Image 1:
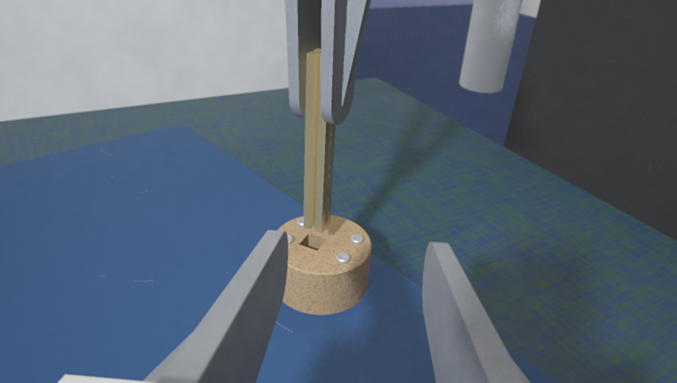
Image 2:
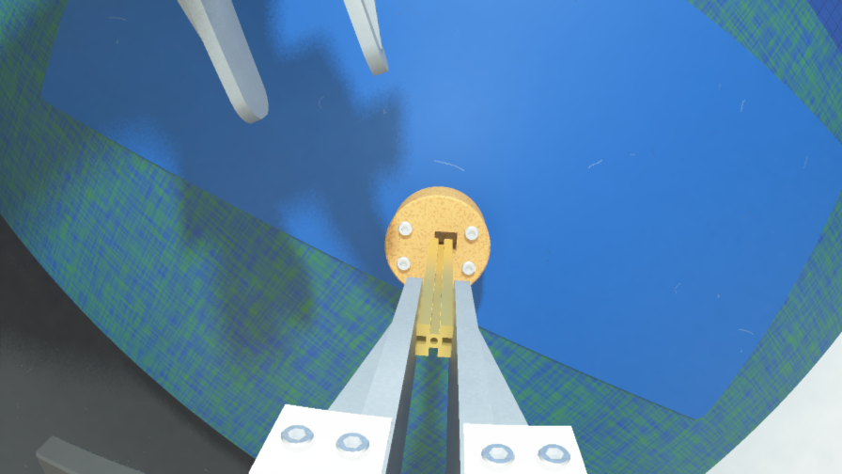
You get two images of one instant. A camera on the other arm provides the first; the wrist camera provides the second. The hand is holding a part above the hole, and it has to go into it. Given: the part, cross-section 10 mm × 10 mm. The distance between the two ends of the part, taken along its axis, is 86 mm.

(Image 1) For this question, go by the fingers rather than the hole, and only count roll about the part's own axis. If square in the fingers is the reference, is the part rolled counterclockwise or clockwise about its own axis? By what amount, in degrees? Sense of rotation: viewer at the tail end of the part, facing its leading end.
0°
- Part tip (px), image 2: (440, 249)
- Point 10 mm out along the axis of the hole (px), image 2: (445, 248)
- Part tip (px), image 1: (317, 225)
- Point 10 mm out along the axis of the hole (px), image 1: (313, 225)
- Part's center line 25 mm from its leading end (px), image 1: (318, 181)
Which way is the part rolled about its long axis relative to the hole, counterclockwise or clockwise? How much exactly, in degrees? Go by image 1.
0°
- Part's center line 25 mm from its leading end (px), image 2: (439, 267)
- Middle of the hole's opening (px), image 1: (313, 241)
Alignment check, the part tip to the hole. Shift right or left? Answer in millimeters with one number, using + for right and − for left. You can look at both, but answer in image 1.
-1.8
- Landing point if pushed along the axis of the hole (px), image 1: (316, 243)
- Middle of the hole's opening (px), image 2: (445, 242)
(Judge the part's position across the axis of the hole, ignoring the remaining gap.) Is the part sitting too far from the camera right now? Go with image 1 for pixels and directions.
No
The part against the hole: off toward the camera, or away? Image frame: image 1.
toward the camera
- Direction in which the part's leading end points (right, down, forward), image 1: [-0.05, 0.86, 0.51]
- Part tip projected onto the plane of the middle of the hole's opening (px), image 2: (441, 242)
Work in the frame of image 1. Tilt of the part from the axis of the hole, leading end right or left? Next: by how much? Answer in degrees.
0°
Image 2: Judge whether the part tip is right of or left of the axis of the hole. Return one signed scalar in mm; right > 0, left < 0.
-2.0
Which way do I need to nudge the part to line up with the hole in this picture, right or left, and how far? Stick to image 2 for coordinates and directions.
Right, 2.0 mm
